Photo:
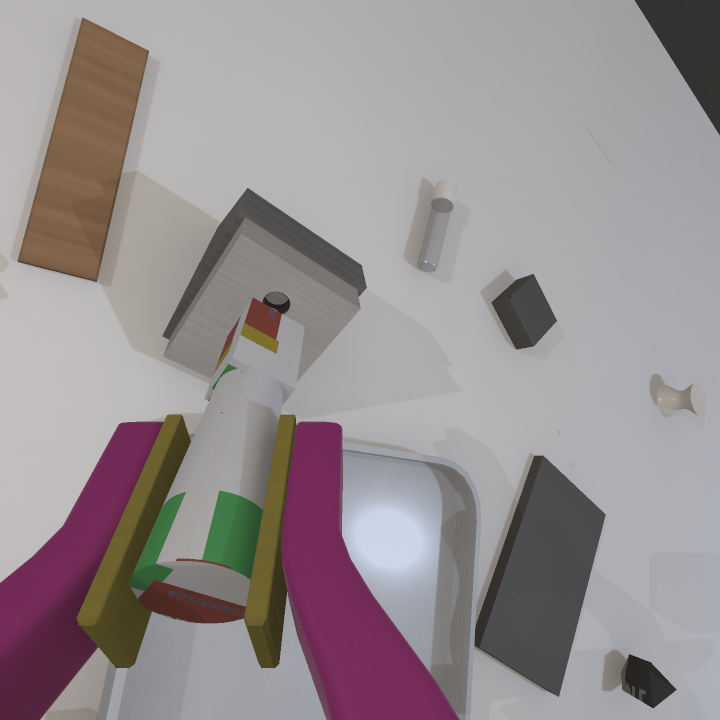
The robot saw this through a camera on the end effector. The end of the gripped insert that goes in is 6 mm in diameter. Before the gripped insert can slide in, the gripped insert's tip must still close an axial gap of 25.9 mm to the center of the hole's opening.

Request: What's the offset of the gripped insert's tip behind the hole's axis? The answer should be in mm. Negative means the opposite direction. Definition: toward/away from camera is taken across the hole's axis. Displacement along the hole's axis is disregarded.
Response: -12
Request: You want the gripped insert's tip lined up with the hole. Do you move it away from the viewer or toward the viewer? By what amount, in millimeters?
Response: away, 12 mm
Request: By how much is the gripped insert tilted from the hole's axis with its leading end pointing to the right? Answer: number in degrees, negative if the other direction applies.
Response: 5
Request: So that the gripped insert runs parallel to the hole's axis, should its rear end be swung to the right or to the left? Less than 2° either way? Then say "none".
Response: right
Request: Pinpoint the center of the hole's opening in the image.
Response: x=276, y=303
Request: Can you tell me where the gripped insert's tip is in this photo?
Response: x=270, y=315
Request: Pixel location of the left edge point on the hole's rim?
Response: x=263, y=302
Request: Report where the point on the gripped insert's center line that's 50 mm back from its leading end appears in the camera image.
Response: x=214, y=527
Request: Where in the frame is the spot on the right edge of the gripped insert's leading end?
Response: x=280, y=317
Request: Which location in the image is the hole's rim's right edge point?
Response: x=289, y=305
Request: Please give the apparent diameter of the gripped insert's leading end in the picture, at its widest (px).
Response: 20 px
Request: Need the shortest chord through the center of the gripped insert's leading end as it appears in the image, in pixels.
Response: 17 px
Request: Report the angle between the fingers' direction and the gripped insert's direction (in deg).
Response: 0°
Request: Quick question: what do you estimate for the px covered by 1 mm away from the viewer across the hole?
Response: 3.2
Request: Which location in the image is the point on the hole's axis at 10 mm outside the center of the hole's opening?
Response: x=274, y=324
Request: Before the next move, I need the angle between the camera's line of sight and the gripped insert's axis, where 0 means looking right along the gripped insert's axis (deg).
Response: 34°
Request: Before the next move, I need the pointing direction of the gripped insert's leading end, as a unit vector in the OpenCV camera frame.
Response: [0.00, -0.62, 0.78]
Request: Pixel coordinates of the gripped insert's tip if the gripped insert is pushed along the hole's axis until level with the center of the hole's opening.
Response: x=275, y=261
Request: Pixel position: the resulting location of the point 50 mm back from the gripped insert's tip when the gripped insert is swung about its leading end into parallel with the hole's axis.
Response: x=249, y=526
